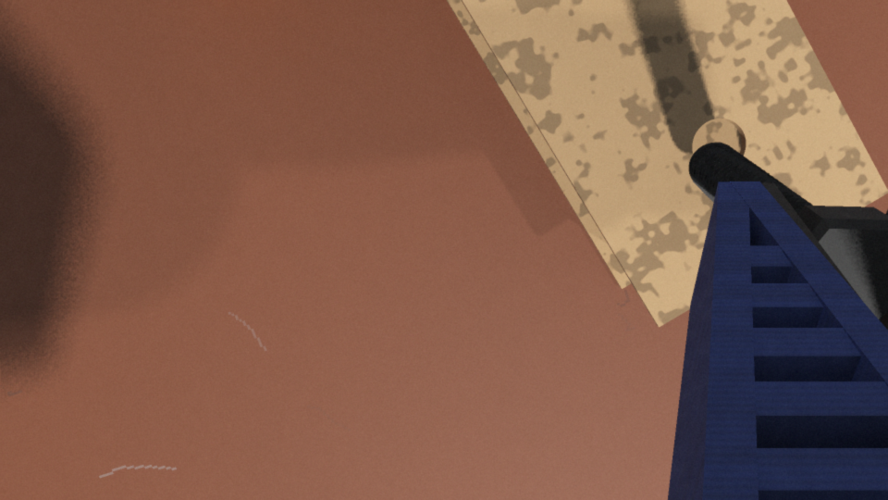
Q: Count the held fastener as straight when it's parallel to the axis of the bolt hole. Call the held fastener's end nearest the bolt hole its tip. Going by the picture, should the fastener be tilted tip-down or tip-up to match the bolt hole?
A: tip-down

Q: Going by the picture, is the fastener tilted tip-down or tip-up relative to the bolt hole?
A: tip-up

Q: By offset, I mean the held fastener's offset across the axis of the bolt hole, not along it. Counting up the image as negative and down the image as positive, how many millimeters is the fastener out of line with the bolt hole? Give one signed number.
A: +3 mm

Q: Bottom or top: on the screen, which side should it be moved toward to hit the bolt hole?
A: top

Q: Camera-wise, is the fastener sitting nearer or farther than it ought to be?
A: nearer
